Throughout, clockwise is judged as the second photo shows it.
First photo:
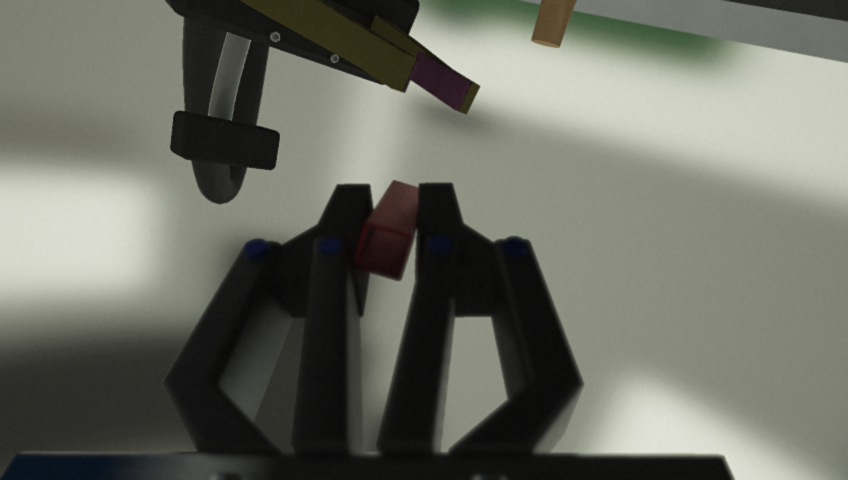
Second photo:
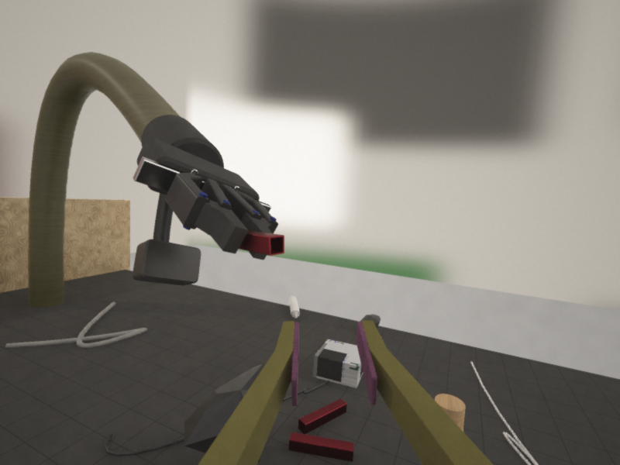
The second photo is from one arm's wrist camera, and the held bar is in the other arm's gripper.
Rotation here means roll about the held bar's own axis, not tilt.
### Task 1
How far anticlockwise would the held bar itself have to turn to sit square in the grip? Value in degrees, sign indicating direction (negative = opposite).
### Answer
-18
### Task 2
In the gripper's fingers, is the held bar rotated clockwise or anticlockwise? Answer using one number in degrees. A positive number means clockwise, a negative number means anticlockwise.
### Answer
-18
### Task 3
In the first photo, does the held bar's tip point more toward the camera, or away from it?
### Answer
away
